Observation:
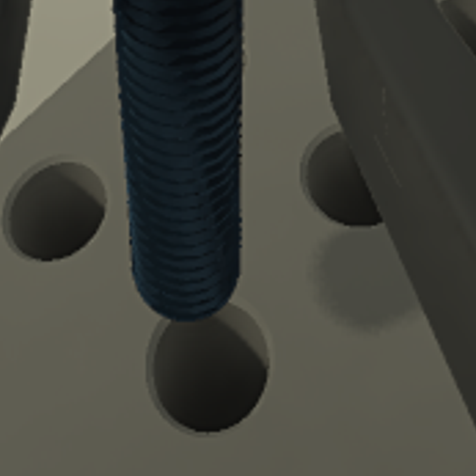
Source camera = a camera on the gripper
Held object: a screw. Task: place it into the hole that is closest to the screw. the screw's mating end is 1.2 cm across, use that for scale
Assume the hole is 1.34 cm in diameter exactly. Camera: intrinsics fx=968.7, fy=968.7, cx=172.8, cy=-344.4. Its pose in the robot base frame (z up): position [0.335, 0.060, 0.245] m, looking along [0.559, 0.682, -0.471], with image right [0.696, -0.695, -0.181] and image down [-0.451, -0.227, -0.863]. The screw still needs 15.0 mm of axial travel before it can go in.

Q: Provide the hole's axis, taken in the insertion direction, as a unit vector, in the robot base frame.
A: [0.00, 0.00, -1.00]
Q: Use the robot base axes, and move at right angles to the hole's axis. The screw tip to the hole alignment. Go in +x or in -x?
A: -x
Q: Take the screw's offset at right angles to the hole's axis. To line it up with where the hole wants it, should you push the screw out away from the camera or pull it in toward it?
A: Pull in
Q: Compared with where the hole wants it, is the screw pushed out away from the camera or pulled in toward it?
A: Pushed out
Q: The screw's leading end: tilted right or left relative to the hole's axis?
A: Left
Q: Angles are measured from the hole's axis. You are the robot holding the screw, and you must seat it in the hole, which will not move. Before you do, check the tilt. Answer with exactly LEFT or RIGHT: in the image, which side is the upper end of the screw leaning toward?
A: RIGHT
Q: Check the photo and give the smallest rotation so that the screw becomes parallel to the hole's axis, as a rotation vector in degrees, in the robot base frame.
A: [-5, -8, 0]
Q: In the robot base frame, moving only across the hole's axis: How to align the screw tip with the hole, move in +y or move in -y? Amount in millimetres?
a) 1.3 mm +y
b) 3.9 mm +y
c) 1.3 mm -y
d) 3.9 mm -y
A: c
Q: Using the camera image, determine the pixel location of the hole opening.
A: [209, 359]
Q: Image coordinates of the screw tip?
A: [186, 267]
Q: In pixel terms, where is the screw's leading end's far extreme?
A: [171, 218]
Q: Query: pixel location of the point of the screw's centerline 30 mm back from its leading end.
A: [180, 71]
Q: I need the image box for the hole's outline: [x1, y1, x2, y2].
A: [152, 296, 268, 429]
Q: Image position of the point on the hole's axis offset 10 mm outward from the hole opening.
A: [194, 311]
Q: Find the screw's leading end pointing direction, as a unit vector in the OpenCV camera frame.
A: [0.03, 0.90, 0.44]
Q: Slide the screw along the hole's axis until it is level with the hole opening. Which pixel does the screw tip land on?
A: [209, 341]
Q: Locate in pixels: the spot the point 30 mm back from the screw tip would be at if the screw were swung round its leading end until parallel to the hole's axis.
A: [130, 86]
